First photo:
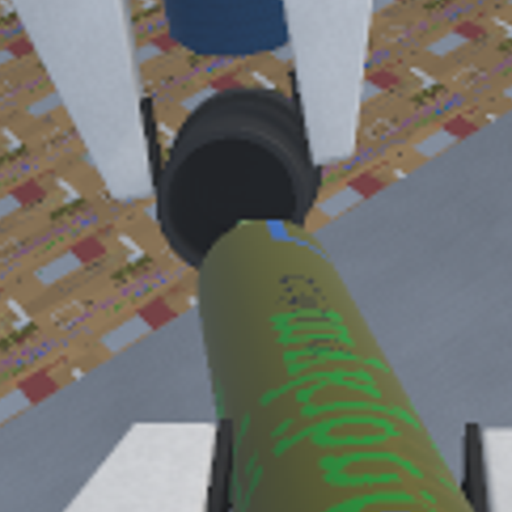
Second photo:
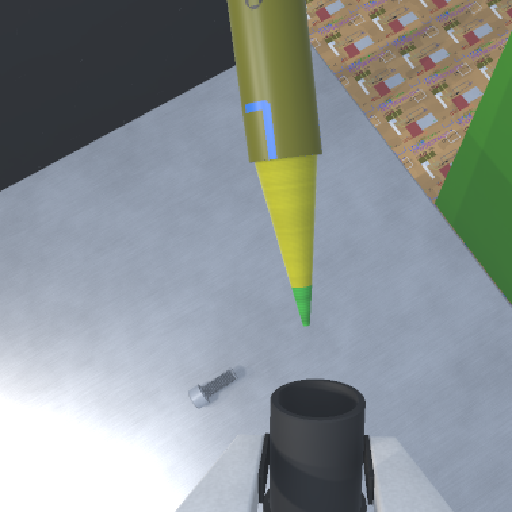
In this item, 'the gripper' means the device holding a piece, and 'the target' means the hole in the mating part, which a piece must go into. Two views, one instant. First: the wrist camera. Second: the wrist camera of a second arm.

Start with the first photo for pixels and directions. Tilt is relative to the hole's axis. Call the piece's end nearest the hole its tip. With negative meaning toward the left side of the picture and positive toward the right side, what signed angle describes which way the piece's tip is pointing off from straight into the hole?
-8°
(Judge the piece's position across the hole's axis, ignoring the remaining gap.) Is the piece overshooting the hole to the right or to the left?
right
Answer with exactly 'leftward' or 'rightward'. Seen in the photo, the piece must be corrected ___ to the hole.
leftward
